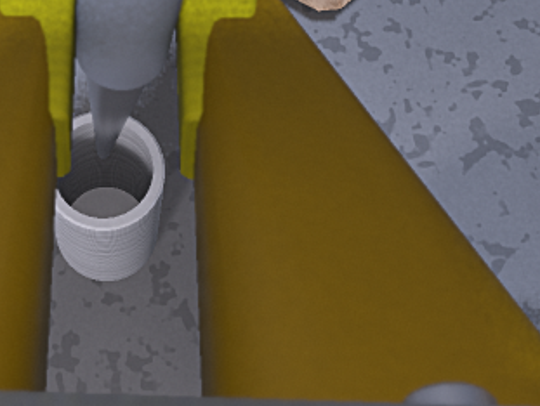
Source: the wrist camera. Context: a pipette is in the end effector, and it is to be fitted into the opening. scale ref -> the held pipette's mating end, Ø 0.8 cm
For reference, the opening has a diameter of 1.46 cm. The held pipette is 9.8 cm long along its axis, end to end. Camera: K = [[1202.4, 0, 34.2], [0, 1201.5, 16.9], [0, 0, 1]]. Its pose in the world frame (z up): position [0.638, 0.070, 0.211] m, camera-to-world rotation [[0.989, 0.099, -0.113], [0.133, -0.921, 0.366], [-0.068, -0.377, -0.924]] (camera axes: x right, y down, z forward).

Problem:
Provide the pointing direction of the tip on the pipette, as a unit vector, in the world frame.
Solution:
[-0.06, -0.01, -1.00]
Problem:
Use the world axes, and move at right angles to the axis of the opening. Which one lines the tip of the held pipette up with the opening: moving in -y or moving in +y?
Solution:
+y
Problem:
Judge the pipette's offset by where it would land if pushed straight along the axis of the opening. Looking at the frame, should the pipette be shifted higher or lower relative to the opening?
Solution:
Higher
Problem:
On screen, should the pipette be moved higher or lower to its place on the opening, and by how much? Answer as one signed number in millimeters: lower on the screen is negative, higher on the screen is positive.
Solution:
+1.3 mm
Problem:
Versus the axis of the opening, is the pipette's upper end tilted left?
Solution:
No
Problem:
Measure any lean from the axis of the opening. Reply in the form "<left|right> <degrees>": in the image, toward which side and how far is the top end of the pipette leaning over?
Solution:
right 3
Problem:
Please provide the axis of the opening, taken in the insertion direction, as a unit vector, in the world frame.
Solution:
[0.00, 0.00, -1.00]
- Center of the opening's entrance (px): [102, 168]
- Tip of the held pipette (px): [103, 153]
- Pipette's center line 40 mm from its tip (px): [120, 47]
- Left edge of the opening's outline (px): [52, 169]
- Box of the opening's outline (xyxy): [52, 120, 153, 218]
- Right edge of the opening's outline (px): [153, 167]
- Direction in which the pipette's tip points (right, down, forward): [0.01, 0.38, 0.93]
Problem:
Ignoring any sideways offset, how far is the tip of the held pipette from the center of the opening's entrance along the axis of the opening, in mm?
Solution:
Can't tell exactly when looking along the axis: probably 8 to 27 mm. A side view would help.
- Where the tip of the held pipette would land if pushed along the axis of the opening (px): [104, 177]
